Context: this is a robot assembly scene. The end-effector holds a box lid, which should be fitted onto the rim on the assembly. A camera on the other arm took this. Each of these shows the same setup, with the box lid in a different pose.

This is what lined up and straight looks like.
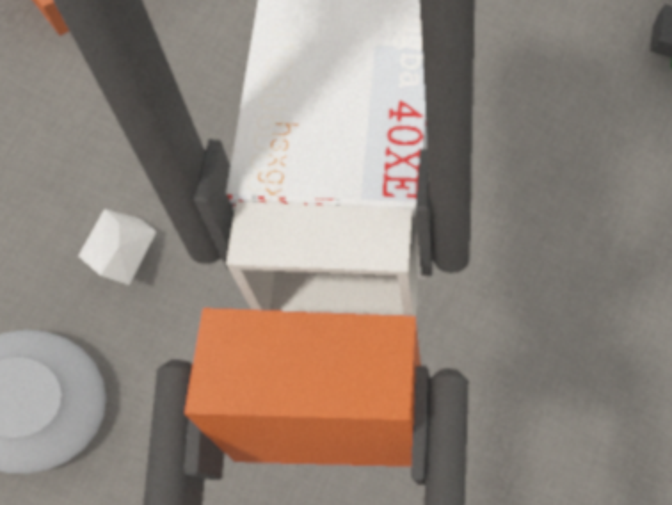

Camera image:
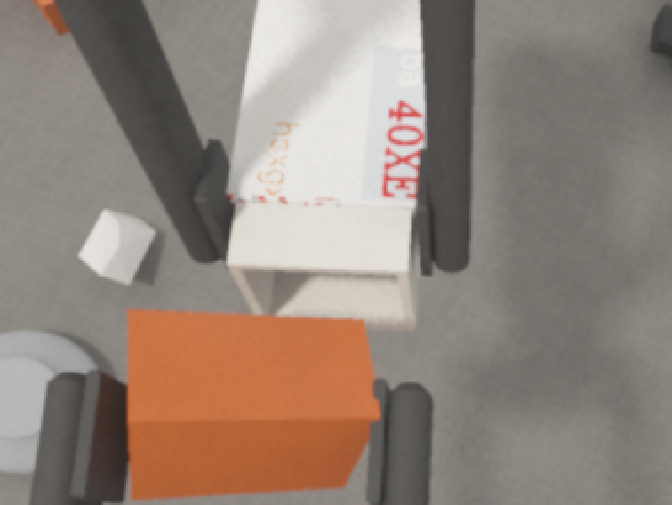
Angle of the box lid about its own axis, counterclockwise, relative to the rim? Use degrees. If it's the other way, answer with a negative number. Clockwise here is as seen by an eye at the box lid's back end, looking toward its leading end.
-20
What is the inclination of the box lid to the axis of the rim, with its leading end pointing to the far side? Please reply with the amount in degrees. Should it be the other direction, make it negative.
10
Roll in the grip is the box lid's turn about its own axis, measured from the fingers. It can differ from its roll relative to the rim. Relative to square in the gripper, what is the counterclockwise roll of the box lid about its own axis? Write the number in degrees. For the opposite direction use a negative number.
-20
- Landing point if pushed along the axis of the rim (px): (256, 276)
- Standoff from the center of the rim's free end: 17.1 mm

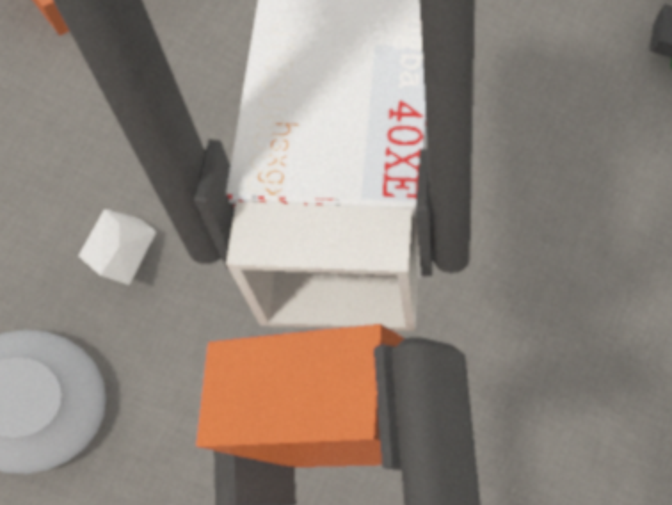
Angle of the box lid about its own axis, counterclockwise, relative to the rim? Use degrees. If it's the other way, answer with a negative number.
25
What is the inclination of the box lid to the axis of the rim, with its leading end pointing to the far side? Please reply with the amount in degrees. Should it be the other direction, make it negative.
-8
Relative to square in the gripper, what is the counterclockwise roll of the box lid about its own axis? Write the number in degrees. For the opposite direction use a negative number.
-18
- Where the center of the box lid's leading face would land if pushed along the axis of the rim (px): (342, 301)
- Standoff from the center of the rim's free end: 11.5 mm

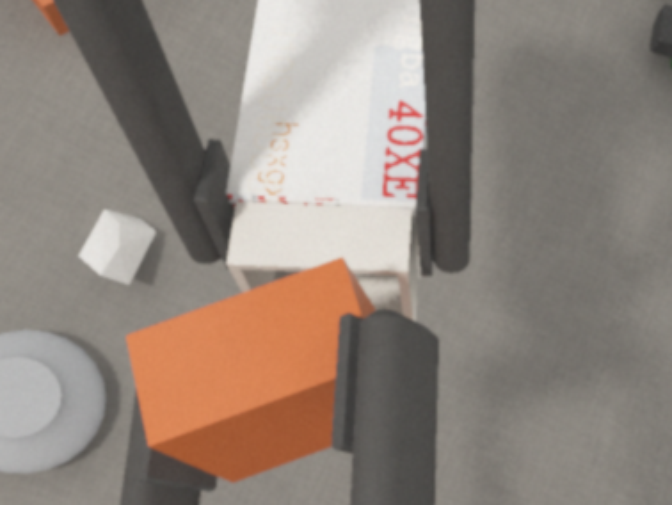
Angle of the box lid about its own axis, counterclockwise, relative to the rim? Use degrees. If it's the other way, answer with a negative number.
10
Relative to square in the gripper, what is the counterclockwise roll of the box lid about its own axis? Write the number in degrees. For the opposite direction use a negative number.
-29
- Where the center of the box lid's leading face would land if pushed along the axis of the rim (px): (277, 270)
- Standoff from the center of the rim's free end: 12.1 mm

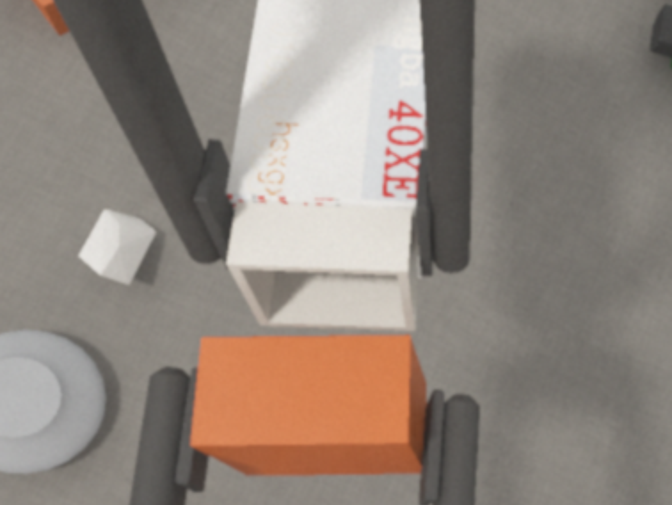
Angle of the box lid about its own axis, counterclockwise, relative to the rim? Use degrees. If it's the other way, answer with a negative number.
3
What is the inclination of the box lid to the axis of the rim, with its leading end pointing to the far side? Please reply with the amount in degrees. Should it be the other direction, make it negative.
-4
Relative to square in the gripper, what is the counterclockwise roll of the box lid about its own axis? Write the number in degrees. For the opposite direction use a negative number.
12
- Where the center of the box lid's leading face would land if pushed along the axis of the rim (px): (330, 306)
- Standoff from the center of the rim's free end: 12.3 mm

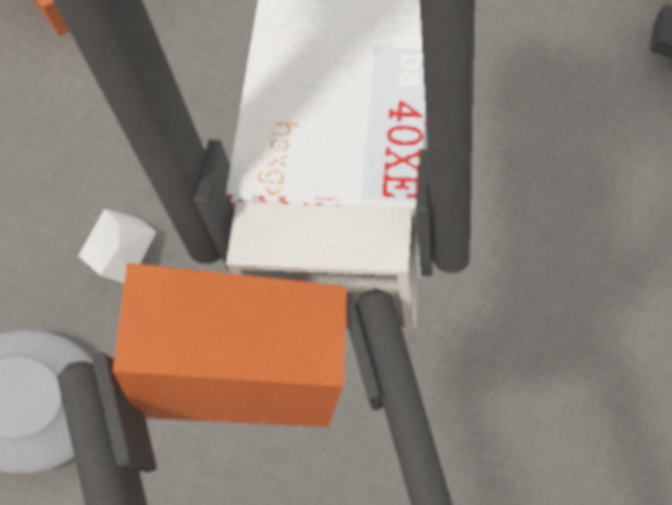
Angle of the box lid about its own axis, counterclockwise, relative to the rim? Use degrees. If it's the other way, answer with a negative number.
-14
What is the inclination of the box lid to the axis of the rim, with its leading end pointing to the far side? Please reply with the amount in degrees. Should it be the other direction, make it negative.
-3
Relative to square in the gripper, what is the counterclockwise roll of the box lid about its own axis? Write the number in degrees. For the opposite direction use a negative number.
-13
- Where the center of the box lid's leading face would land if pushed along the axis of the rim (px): (243, 296)
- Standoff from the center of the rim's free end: 2.2 mm

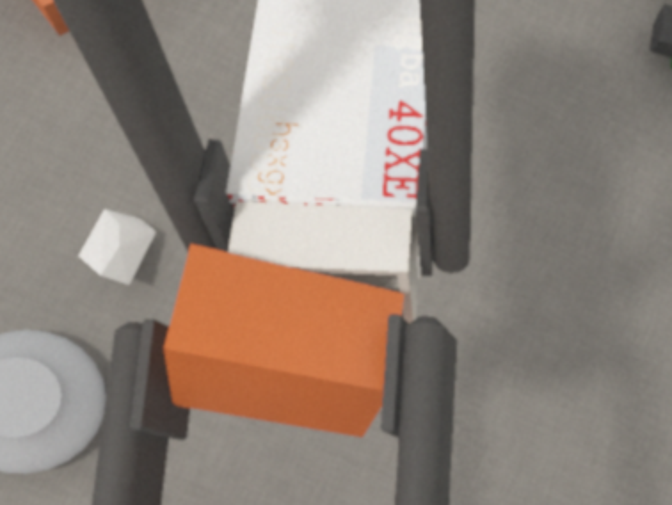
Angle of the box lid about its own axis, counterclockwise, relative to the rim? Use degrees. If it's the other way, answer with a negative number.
-17
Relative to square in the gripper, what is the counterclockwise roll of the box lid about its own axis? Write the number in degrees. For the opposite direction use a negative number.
-30
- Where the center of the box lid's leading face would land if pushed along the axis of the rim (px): (296, 292)
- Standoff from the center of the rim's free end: 2.5 mm
